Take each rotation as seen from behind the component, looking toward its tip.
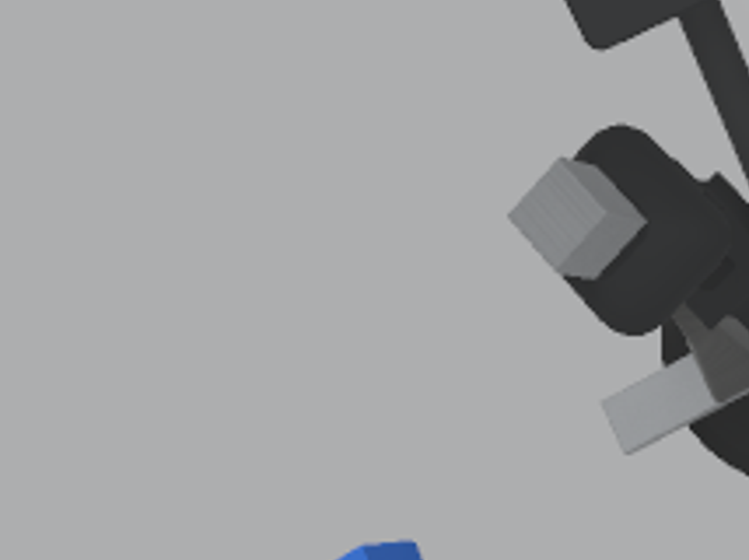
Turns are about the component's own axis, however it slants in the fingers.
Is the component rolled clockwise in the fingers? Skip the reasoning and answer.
yes

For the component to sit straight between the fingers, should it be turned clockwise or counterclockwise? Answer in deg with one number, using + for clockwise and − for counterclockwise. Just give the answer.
-16

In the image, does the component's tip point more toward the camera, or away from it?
toward
